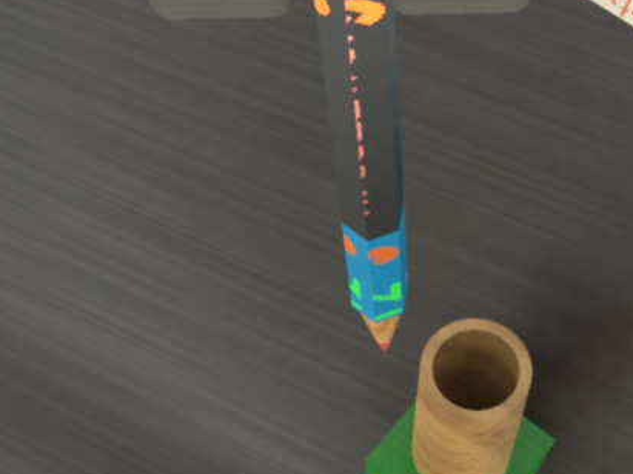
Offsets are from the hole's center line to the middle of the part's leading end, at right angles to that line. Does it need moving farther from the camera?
Yes.
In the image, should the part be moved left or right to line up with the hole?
Right
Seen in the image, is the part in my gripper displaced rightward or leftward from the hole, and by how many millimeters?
Leftward, 12.2 mm
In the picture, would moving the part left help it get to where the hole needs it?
No
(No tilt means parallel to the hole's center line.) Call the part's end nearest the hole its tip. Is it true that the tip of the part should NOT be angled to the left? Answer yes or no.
no
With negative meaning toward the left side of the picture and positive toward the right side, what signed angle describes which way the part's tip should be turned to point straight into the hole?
-3°
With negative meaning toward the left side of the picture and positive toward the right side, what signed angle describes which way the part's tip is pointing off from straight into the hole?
+3°
